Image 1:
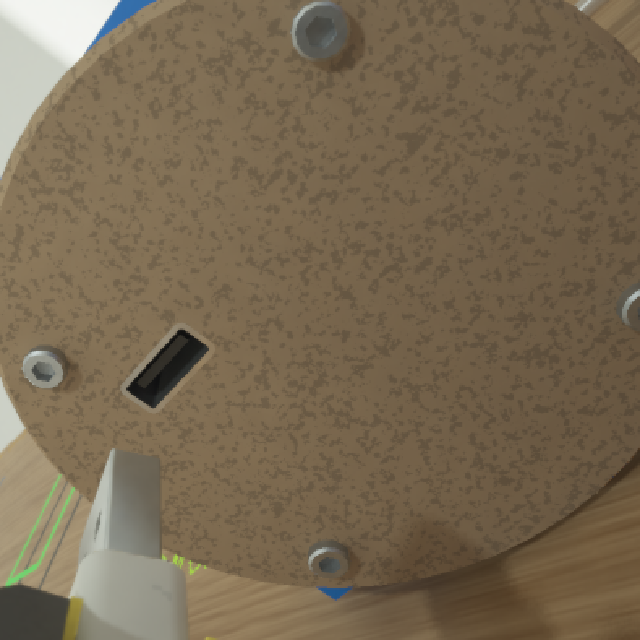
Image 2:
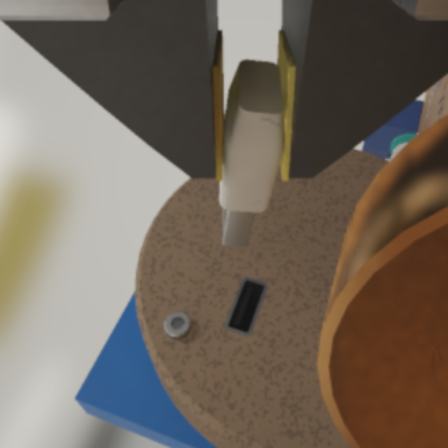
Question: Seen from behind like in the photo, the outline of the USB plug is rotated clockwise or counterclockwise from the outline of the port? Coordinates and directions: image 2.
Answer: counterclockwise
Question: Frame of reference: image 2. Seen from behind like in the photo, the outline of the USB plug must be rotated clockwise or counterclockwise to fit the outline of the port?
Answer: clockwise
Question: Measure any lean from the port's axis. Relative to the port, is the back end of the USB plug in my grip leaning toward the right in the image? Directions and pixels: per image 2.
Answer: Yes
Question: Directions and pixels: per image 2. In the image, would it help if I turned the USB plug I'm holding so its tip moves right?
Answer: Yes
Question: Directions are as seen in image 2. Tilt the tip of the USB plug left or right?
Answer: Right
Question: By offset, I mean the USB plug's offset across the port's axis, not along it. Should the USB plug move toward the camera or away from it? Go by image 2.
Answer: toward
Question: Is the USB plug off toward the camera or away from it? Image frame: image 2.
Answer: away
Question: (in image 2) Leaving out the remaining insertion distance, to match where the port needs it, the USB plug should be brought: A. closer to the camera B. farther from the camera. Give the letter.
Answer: A
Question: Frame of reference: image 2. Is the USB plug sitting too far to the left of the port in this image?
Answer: Yes
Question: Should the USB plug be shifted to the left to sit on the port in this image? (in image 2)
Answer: No
